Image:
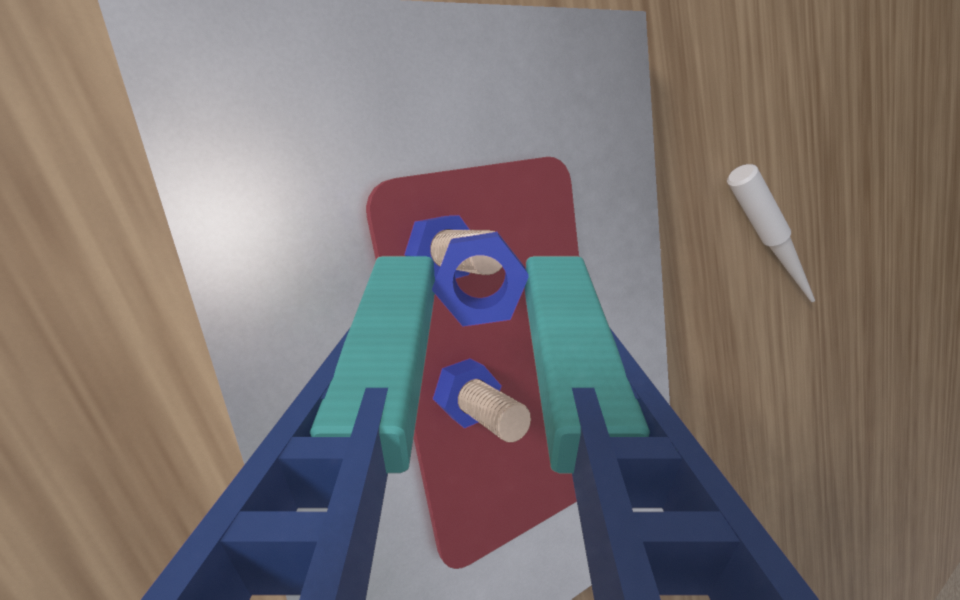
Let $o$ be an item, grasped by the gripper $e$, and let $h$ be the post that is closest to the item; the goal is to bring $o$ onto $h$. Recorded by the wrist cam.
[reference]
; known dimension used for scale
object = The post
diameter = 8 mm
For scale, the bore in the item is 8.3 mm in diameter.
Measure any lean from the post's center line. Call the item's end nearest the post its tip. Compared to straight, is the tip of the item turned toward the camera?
No
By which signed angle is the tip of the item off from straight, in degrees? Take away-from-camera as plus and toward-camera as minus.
+29°
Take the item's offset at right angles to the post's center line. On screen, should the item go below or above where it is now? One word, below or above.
above
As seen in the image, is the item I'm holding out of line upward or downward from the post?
downward
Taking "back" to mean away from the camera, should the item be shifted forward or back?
back
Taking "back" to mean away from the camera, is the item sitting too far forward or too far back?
too far forward
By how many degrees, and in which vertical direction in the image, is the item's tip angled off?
10° up
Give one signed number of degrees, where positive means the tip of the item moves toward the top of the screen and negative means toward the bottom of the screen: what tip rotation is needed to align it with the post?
-10
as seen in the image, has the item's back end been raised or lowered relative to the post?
it's been lowered.
